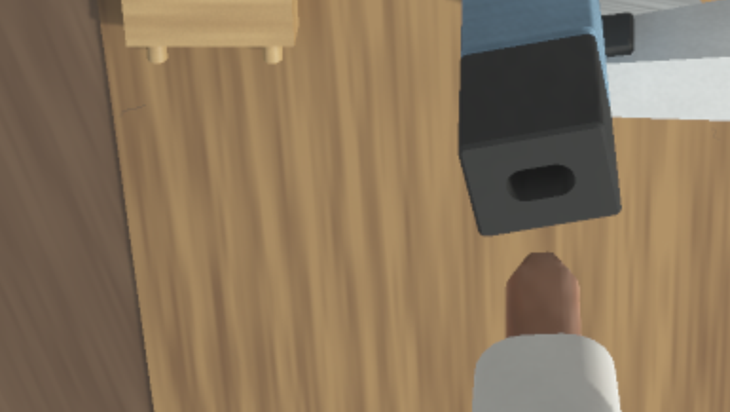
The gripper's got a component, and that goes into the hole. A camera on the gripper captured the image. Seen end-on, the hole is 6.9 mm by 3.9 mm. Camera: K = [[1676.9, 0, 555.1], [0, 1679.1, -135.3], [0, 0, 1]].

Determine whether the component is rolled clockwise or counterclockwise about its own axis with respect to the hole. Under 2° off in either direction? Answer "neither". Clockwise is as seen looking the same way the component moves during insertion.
clockwise
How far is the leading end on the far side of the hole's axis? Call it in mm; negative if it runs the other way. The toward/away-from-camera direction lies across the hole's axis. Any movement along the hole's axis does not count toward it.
-1.2
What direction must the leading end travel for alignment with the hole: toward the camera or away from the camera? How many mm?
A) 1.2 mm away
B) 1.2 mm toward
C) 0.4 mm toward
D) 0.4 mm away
A
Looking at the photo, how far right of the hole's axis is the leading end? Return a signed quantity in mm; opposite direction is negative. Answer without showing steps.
-0.2
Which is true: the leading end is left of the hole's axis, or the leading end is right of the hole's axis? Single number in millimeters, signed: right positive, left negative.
-0.2
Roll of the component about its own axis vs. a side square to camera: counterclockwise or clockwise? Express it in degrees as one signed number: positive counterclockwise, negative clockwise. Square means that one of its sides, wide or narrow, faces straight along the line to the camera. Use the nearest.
0
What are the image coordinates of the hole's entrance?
(540, 183)
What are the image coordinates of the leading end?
(541, 258)
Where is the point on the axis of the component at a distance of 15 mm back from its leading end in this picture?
(545, 380)
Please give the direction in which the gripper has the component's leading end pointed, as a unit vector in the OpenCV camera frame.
[-0.03, -0.46, 0.89]
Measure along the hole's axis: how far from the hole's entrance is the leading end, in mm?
12.5 mm
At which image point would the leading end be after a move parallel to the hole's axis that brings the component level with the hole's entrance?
(537, 173)
